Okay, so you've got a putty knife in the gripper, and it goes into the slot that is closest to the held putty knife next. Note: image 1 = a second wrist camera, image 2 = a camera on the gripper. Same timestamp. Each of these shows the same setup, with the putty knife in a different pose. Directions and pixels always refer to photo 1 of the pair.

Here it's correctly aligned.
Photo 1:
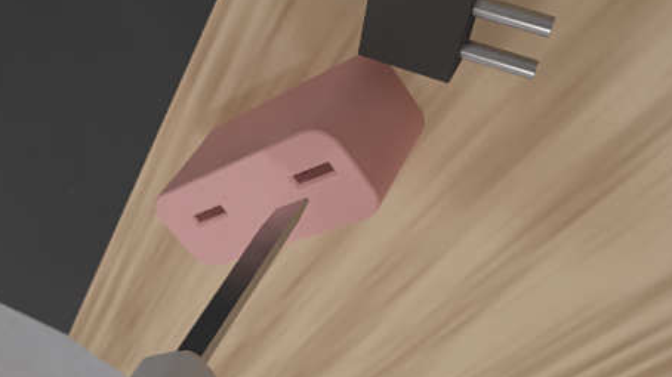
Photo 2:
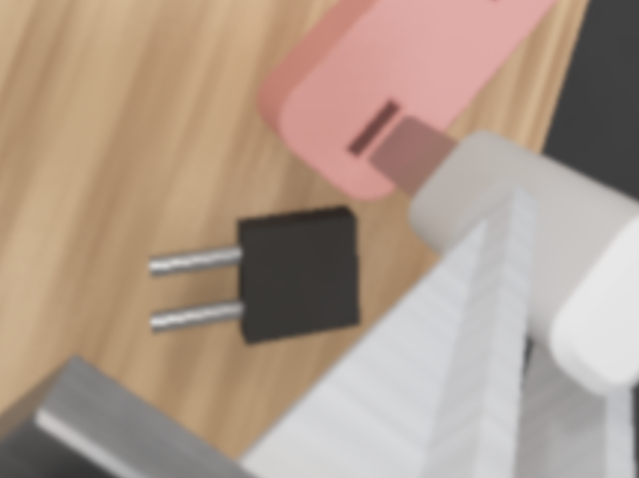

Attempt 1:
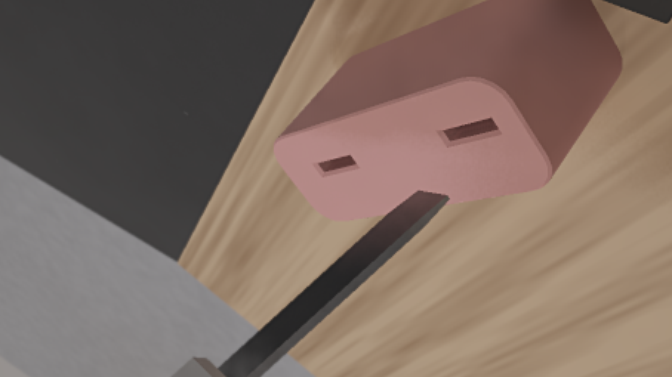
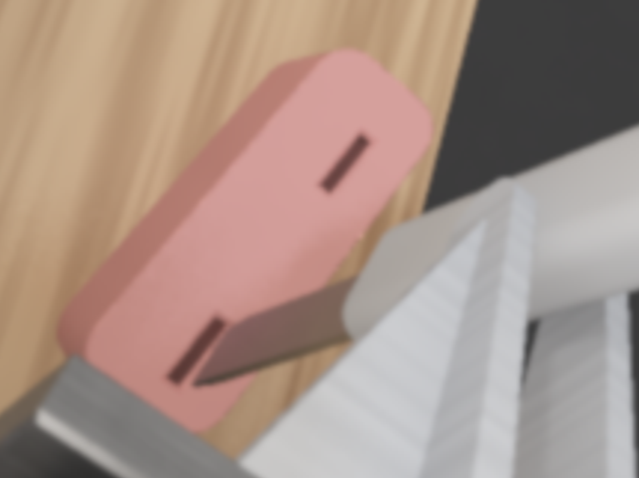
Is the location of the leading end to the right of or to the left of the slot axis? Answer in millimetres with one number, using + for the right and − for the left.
2
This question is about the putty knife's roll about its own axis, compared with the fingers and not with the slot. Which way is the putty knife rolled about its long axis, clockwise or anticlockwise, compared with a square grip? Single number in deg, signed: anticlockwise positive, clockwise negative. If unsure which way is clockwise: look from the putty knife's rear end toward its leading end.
0
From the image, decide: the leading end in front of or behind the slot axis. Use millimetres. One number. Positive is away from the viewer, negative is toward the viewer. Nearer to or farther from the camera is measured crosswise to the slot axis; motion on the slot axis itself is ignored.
1
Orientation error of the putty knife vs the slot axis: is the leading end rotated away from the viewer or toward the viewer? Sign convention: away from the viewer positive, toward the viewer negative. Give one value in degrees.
-17
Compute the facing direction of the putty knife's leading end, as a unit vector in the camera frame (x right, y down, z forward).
[0.74, -0.66, 0.09]
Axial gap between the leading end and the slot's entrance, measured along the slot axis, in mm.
17 mm

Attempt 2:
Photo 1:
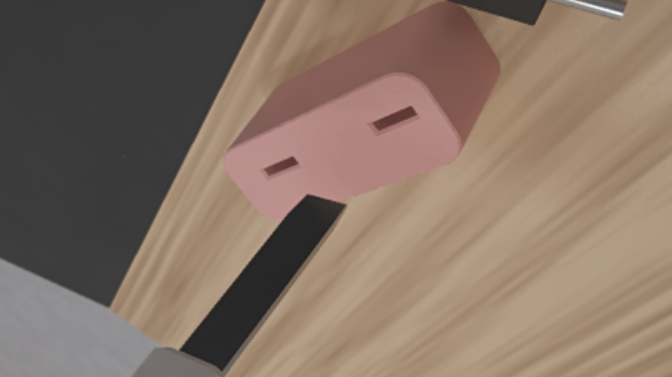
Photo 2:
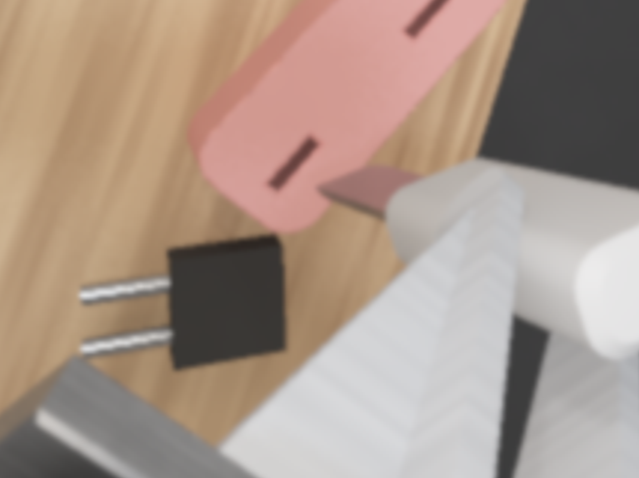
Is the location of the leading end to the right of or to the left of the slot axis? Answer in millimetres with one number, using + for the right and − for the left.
-4
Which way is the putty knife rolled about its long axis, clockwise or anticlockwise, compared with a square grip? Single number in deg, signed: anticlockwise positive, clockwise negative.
-32
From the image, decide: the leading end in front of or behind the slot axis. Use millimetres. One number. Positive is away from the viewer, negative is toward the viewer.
4
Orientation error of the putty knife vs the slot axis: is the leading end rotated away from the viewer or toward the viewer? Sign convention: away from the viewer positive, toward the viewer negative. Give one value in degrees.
-5
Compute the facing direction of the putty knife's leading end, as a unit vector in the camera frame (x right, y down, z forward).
[0.56, -0.68, 0.47]
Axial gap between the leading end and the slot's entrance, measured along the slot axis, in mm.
33 mm

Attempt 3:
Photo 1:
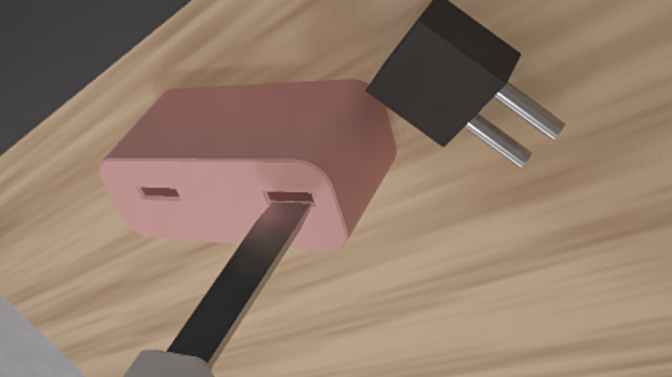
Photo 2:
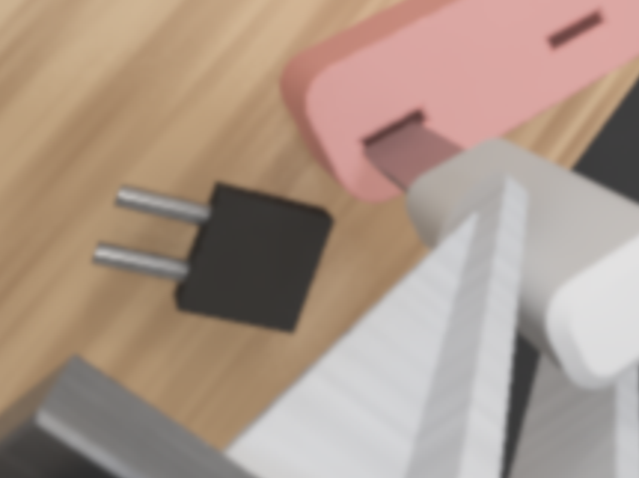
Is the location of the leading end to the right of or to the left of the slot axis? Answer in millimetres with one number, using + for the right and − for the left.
1
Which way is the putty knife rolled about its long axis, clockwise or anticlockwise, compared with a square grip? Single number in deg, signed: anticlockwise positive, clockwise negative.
-22
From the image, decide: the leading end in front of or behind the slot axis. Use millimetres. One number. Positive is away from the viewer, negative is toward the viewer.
-1
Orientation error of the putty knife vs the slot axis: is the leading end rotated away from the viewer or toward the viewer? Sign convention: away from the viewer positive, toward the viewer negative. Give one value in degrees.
0
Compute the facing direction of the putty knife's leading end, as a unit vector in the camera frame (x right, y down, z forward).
[0.47, -0.68, 0.56]
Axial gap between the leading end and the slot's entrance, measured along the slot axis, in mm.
2 mm
